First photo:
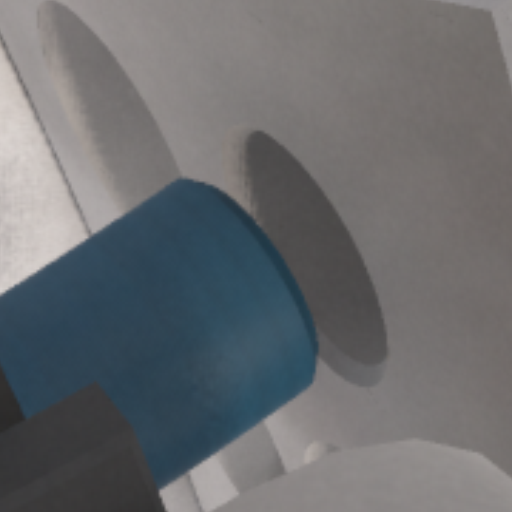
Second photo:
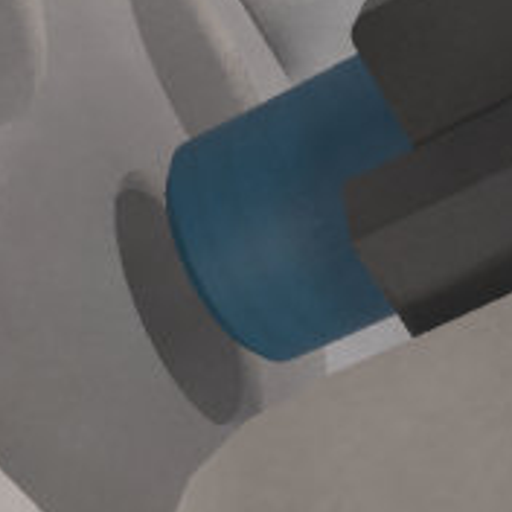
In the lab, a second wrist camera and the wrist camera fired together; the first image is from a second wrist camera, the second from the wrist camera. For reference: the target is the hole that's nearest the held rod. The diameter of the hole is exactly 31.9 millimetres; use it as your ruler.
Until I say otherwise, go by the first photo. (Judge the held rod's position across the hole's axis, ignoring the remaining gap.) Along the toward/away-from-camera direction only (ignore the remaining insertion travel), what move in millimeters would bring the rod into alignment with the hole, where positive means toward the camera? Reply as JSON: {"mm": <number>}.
{"mm": 4.3}

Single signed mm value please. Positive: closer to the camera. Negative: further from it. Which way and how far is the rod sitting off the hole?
-4.3

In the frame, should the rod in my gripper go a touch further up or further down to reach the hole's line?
down

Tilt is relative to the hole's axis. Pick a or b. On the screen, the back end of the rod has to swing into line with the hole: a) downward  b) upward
b

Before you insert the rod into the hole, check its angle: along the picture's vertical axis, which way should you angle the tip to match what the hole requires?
Down

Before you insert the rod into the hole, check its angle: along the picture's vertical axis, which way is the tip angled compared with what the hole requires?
Up
